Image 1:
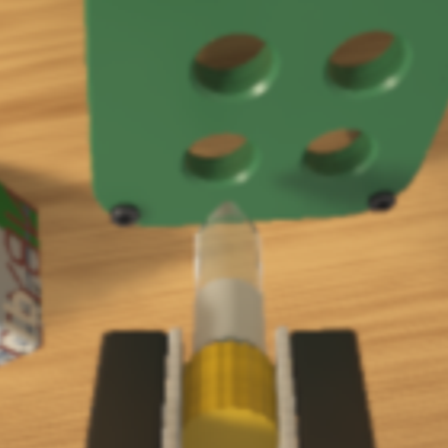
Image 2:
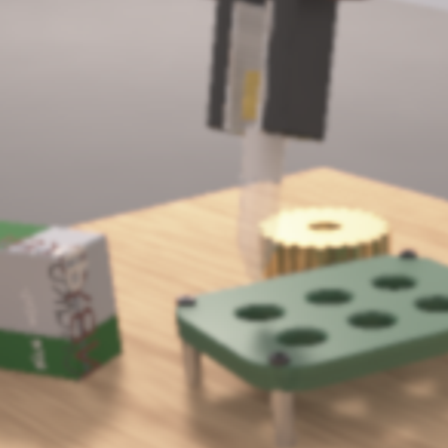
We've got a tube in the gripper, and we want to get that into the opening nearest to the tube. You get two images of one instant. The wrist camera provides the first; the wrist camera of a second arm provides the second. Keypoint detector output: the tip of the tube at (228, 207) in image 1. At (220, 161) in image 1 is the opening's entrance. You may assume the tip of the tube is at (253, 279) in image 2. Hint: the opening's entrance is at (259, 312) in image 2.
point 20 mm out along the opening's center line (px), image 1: (239, 260)
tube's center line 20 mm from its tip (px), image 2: (260, 196)
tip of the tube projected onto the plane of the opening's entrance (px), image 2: (256, 313)
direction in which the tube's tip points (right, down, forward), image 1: [0.00, -0.65, 0.76]
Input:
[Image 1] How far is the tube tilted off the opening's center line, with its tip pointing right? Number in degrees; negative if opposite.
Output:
6
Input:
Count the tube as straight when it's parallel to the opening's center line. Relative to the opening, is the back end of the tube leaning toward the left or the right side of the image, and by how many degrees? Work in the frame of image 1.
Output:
Toward the left side, 6 degrees
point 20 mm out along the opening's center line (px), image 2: (253, 234)
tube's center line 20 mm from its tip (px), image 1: (228, 288)
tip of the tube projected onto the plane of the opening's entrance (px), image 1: (220, 166)
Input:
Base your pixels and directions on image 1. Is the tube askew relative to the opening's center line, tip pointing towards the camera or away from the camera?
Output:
away
